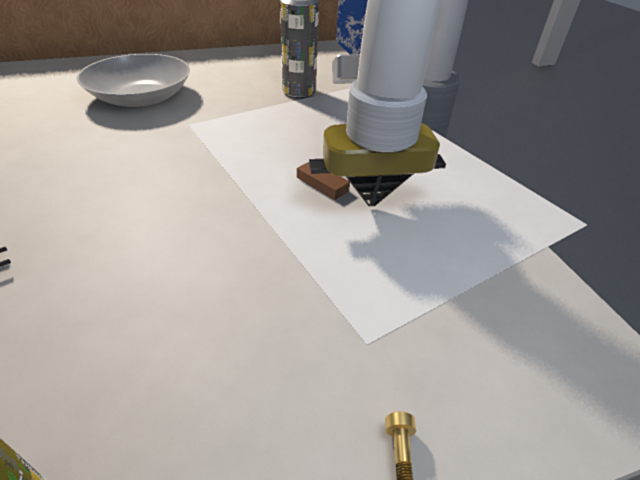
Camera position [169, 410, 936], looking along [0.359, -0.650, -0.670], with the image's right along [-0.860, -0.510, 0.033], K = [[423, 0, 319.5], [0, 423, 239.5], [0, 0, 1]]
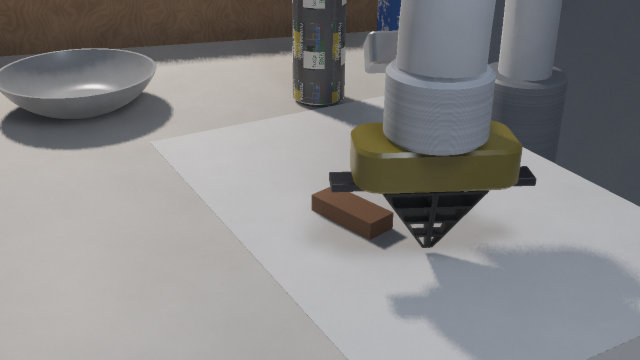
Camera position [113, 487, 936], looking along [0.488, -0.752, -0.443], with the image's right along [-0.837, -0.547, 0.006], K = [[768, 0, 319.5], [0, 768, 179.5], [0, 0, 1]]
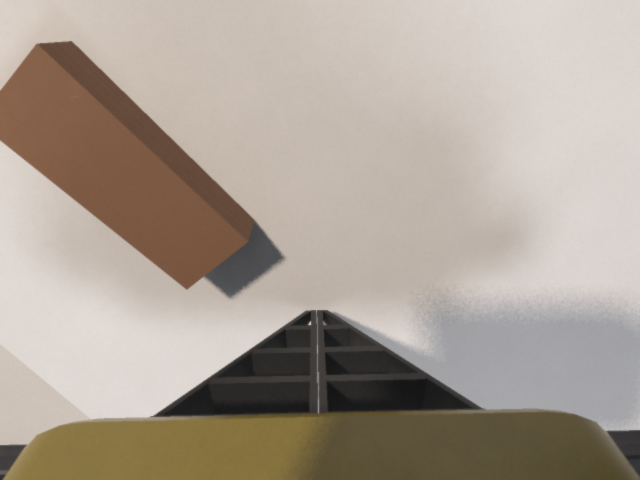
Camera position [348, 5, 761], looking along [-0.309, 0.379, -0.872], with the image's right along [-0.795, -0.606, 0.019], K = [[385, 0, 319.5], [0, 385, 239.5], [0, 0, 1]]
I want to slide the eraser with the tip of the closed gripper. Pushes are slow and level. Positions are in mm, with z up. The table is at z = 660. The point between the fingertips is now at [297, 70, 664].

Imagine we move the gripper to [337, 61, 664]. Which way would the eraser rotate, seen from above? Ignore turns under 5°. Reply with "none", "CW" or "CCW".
none

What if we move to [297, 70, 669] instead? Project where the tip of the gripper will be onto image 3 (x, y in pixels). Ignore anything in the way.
[317, 325]

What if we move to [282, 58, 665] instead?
[375, 315]
